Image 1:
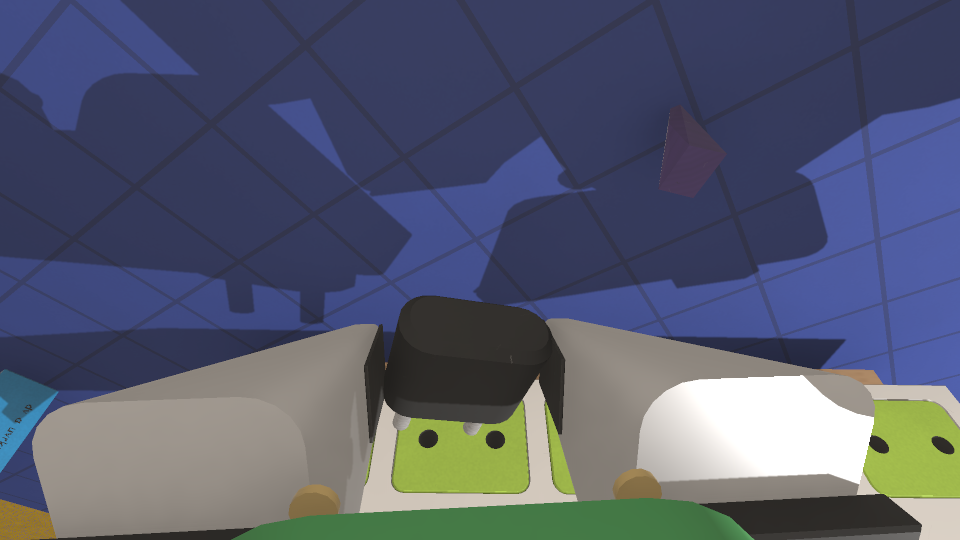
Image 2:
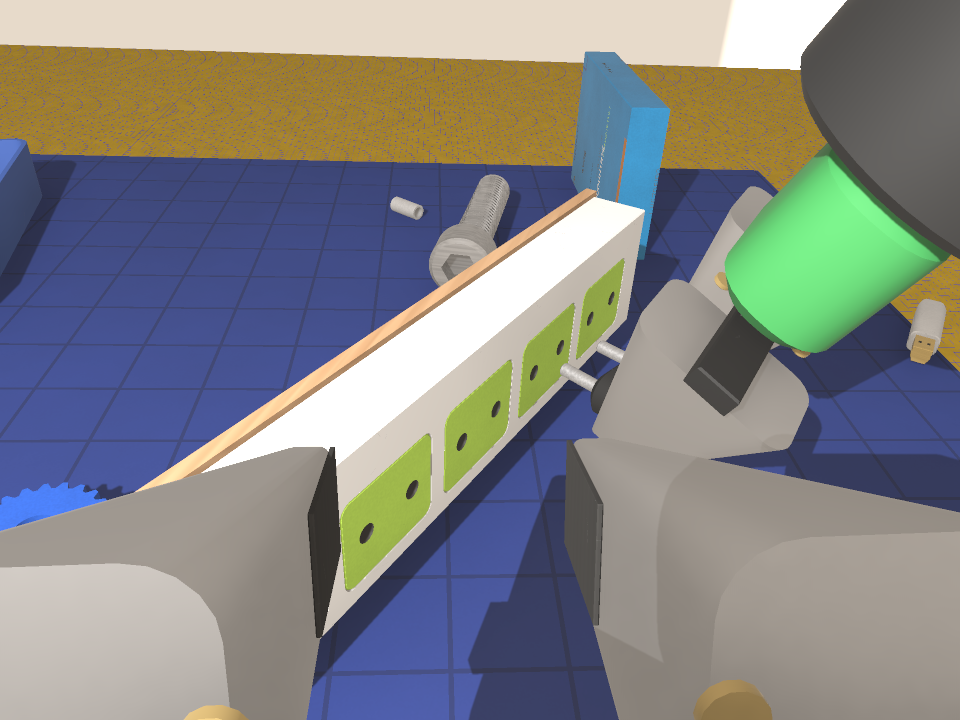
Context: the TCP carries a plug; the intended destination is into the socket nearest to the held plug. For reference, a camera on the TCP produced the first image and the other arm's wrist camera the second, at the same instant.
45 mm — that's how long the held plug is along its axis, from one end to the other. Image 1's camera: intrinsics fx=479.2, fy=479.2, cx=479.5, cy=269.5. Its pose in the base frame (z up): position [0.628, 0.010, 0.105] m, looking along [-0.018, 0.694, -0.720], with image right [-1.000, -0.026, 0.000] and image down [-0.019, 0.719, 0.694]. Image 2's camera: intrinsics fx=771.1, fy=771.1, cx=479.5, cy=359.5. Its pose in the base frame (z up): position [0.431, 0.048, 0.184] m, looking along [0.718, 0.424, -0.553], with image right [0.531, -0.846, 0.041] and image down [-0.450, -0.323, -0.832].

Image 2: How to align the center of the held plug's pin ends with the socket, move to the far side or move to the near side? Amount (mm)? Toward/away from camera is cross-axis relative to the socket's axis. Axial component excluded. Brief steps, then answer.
Image 2: tip at (581, 356), socket at (547, 359)
Image 1: tip at (435, 426), socket at (461, 439)
Let g be the gap along the axis, d the offset away from image 2's camera, and s the offset downward in image 2
s ≈ -4.9 mm
In image 2 it looks 10.5 mm out along the axis: 0.94 g + 0.35 d = 10.5
In image 1 it looks -6.9 mm across the axis (right is positive): -0.8 d + 0.6 s = -6.9
Solving: g = 9.3 mm, d = 5.0 mm
=> Near side, 5.0 mm
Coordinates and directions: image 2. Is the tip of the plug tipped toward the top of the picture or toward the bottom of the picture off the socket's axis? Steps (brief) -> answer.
Tip at (581, 356)
10 mm back along its center line: (605, 369)
If it were straight, that would be at (609, 366)
The difference has a component of 4.0 px toward the bottom of the picture
At about 3.02 px/mm, that's 4.0 / 3.02 = 1.3 mm
Its rear end leans asin(1.3 / 10) = 7° that way, so its tip points toward the top of the picture
=> Up
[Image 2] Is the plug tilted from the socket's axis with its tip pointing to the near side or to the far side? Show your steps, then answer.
Tip at (581, 356)
10 mm back along its center line: (605, 369)
If it were straight, that would be at (609, 366)
The difference has a component of 1.7 px to the near side
At about 0.85 px/mm, that's 1.7 / 0.85 = 2.0 mm
Its rear end leans asin(2.0 / 10) = 12° that way, so its tip points to the far side
=> Far side
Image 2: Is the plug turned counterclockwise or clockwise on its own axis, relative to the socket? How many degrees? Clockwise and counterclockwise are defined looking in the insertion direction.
Counterclockwise, 3°
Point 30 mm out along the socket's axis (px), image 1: (461, 379)
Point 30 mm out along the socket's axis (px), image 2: (630, 390)
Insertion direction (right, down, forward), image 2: [-0.85, -0.32, 0.42]
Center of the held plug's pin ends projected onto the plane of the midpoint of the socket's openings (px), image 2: (557, 348)
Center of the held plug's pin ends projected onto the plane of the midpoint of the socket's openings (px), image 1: (437, 442)
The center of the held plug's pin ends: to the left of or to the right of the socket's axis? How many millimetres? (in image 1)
Left, 7.0 mm
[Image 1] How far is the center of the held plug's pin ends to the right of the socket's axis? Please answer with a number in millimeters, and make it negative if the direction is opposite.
-7.0
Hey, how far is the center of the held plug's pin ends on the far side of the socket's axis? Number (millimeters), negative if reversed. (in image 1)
-0.5
